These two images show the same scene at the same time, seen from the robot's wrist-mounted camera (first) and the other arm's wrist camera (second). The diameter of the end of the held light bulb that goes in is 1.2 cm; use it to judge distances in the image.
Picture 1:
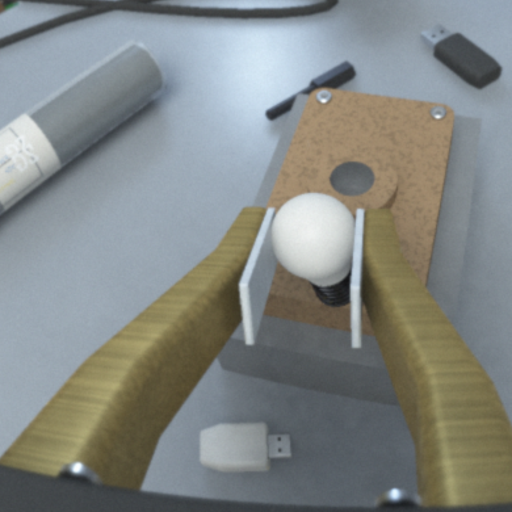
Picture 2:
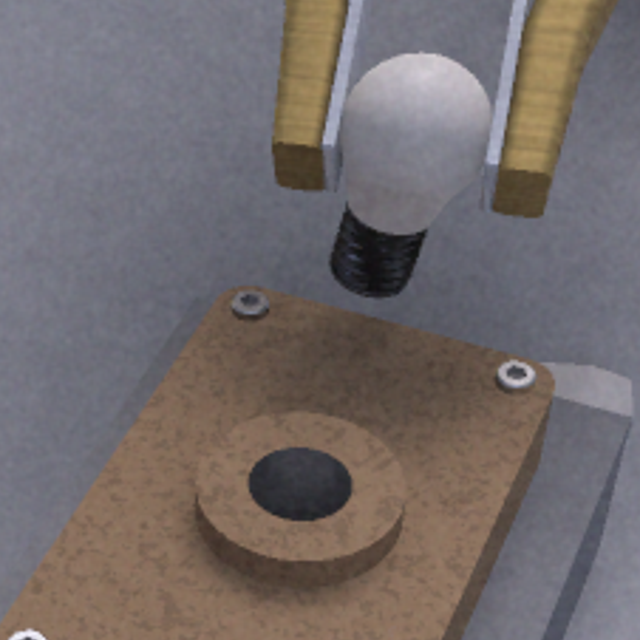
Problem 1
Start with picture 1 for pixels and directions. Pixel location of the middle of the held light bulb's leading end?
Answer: x=338, y=288

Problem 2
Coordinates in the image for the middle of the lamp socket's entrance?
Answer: x=352, y=178

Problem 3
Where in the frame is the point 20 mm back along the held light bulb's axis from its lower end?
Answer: x=319, y=247

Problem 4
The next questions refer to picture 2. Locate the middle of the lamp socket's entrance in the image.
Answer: x=300, y=483

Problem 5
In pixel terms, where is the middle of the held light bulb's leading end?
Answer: x=368, y=272

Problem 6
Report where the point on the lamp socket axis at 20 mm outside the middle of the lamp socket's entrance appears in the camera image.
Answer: x=308, y=368

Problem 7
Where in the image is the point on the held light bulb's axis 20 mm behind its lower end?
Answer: x=406, y=159

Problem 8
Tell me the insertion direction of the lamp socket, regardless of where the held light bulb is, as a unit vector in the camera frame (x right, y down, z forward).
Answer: [0.06, 0.69, 0.72]

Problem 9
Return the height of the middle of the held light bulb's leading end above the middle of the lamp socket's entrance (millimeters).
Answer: 3.7

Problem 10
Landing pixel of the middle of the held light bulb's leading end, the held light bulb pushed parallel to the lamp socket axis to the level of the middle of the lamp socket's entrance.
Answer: x=366, y=292

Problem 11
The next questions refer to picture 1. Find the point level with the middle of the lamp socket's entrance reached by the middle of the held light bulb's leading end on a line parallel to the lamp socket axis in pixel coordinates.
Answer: x=339, y=295

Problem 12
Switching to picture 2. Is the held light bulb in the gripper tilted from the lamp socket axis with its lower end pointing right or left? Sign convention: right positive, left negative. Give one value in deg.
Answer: -10

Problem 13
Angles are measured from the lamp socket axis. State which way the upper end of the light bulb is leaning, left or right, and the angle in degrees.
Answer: Right, 10 degrees

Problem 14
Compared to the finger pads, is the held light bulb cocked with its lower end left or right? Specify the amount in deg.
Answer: 10° left

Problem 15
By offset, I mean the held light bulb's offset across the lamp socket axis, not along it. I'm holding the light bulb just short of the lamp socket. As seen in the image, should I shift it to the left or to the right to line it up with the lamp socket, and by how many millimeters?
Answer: To the left, 6.7 mm

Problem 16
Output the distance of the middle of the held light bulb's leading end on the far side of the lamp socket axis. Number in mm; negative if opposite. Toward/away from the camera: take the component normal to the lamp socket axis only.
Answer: +39.6

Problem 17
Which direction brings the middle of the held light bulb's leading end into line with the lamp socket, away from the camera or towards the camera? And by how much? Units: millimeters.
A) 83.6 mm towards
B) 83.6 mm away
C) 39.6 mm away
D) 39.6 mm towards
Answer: D

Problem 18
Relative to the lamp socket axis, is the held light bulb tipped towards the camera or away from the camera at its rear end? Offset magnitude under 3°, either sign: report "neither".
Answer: neither
